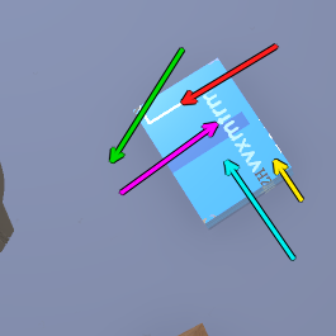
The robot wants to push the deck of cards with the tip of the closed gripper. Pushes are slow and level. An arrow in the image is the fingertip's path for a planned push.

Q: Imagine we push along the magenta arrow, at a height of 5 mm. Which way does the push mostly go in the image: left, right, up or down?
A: right

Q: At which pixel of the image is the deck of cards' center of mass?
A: [213, 142]

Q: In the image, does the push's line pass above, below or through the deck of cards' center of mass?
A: Above it

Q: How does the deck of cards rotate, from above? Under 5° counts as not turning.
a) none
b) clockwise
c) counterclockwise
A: b
